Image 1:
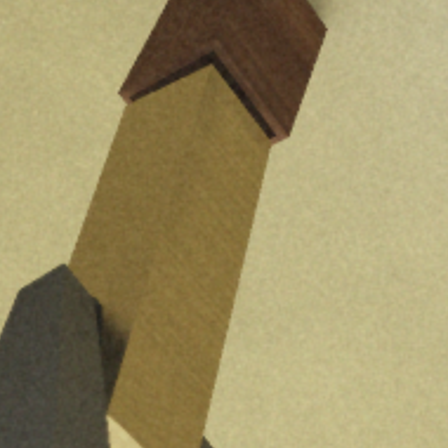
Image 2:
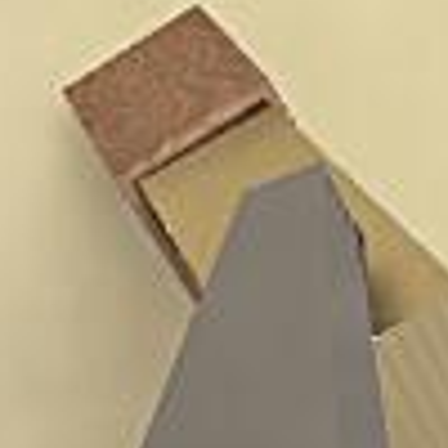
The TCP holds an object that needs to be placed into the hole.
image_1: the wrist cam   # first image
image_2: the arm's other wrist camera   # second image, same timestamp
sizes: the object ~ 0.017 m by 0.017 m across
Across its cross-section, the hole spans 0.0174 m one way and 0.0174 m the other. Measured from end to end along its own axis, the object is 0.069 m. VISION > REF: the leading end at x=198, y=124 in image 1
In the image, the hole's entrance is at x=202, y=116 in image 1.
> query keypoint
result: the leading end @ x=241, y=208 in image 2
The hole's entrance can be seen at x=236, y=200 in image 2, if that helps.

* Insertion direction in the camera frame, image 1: [0.28, -0.67, 0.69]
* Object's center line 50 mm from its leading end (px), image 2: x=356, y=351
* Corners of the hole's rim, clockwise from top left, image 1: x=128, y=97, x=213, y=50, x=276, y=135, x=191, y=177
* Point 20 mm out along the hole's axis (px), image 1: x=169, y=189
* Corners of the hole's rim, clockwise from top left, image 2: x=131, y=182, x=265, y=96, x=338, y=218, x=208, y=302
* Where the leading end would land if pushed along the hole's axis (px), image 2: x=236, y=201
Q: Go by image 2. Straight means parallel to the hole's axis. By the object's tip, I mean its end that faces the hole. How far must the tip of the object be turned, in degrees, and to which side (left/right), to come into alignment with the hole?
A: 3 degrees, left
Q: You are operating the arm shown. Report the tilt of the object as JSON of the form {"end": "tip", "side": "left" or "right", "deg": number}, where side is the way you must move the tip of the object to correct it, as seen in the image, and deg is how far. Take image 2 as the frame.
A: {"end": "tip", "side": "left", "deg": 3}
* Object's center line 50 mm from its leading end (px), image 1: x=129, y=357
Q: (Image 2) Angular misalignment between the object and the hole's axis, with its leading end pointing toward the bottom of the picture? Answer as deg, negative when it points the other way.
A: 5
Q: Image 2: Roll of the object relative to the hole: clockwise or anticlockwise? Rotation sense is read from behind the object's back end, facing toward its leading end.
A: Clockwise
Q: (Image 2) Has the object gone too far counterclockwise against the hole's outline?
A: No
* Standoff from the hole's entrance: 2 mm
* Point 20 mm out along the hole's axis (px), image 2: x=284, y=265
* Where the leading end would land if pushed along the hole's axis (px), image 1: x=202, y=116
